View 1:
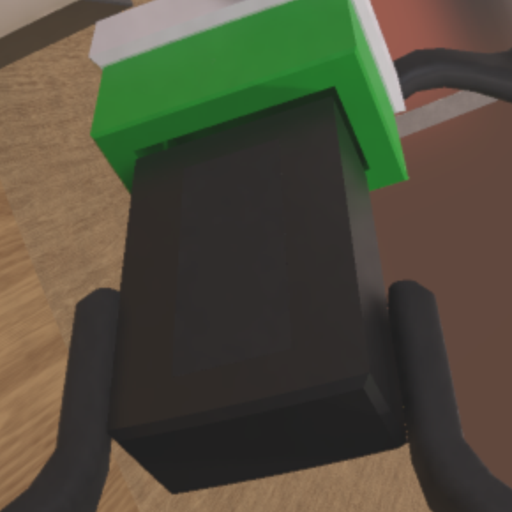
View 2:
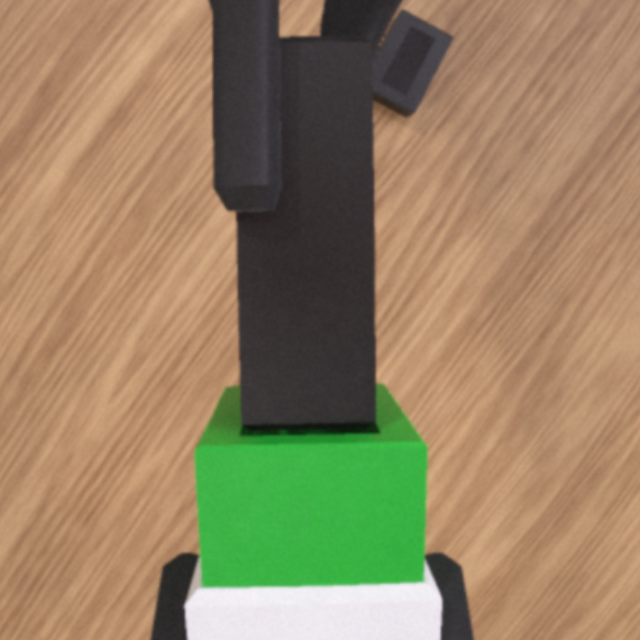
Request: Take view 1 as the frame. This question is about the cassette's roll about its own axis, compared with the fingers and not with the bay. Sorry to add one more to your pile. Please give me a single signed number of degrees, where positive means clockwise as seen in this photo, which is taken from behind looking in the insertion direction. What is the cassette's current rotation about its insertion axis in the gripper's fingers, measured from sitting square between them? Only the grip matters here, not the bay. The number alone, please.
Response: -21
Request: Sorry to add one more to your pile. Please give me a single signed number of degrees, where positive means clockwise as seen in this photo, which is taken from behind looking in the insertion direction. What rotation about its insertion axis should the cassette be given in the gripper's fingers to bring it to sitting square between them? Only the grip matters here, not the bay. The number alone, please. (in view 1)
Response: 21
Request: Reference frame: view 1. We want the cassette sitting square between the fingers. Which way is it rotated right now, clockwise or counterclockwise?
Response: Right now it's rotated counterclockwise, by 21°.
